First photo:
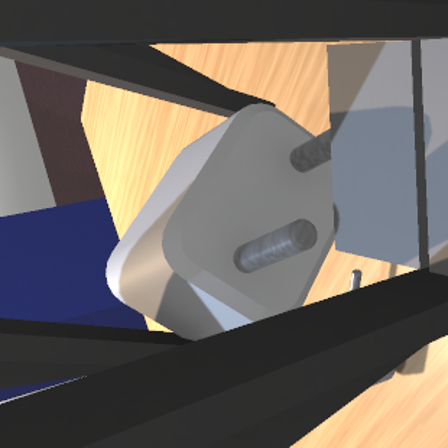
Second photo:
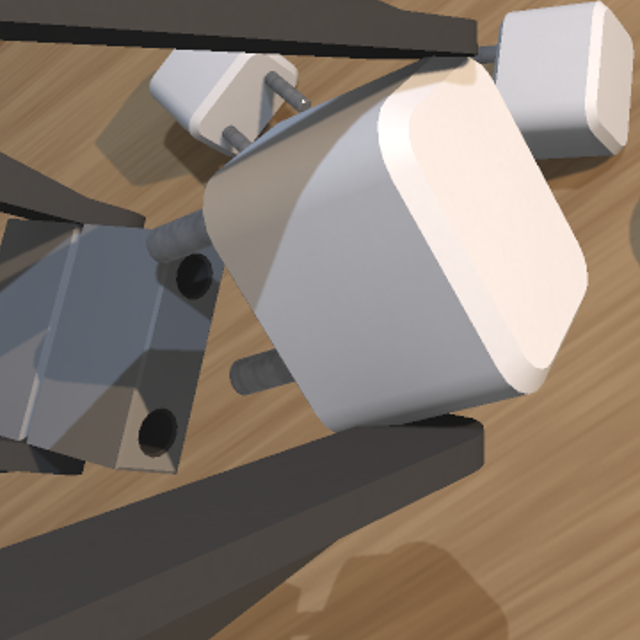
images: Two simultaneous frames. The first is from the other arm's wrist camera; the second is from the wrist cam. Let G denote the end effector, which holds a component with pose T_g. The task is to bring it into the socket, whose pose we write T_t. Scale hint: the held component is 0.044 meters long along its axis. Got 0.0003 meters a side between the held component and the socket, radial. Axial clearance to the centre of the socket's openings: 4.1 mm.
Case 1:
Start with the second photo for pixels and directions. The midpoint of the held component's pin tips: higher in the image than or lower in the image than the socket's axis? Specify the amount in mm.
higher, 5 mm
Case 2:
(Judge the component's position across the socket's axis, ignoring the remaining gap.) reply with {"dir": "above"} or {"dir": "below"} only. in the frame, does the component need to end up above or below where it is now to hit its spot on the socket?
{"dir": "below"}
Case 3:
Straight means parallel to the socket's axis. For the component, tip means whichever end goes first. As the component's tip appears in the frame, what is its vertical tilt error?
Tip tilted down
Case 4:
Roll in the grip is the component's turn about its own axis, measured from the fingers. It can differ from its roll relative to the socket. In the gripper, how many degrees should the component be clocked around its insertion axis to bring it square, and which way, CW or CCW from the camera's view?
23° CW
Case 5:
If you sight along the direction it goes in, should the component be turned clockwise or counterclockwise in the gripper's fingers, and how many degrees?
Clockwise, 23 degrees
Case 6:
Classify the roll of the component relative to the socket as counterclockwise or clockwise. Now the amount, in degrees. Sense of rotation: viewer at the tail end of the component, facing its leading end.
counterclockwise, 43°
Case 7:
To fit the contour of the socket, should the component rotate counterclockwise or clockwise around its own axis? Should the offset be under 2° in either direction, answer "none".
clockwise
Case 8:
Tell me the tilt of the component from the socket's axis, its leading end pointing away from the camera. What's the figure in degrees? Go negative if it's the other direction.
-1
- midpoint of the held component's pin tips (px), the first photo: x=333, y=178
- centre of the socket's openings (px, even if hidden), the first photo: x=357, y=144
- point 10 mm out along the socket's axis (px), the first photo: x=317, y=141
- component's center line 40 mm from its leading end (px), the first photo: x=211, y=238
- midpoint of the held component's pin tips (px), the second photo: x=199, y=313
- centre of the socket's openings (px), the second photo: x=176, y=353
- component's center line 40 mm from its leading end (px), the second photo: x=474, y=218
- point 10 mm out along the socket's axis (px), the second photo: x=232, y=363
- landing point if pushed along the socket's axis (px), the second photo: x=177, y=310
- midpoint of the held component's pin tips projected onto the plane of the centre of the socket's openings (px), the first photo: x=350, y=180
